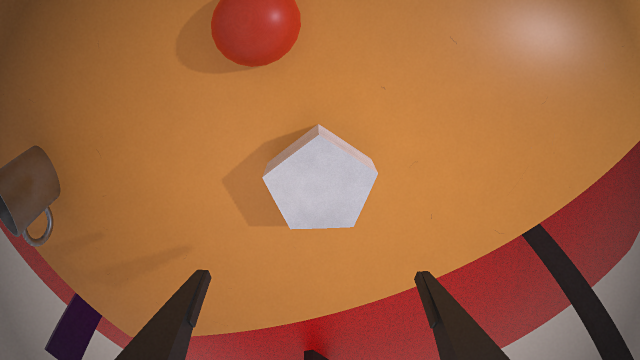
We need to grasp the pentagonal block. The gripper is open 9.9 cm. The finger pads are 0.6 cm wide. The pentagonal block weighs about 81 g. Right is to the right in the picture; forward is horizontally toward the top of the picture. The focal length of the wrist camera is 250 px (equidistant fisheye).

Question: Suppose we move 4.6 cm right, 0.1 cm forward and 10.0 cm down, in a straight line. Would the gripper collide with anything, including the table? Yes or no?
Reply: Yes

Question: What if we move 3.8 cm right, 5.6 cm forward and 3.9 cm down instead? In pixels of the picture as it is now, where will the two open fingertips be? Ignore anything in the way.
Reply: (286, 128) and (474, 137)

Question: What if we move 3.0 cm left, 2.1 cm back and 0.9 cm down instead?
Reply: (180, 279) and (349, 290)
